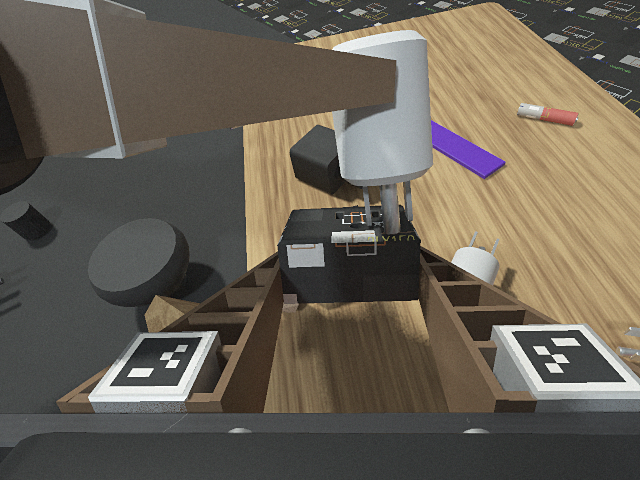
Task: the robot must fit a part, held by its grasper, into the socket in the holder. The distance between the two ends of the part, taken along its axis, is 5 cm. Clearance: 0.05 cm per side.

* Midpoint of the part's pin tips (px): [390, 226]
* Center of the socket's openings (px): [358, 219]
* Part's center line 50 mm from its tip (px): [372, 45]
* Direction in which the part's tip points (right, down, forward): [0.16, 0.93, 0.34]
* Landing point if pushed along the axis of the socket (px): [390, 230]
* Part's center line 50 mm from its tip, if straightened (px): [392, 41]
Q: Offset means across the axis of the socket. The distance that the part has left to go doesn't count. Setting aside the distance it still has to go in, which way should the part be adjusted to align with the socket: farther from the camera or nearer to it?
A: Farther
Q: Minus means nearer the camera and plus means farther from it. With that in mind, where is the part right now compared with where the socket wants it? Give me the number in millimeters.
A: -11.3 mm
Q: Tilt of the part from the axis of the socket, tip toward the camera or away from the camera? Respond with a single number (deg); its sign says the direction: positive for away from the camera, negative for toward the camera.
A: -1
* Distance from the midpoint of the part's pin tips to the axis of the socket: 15.4 mm
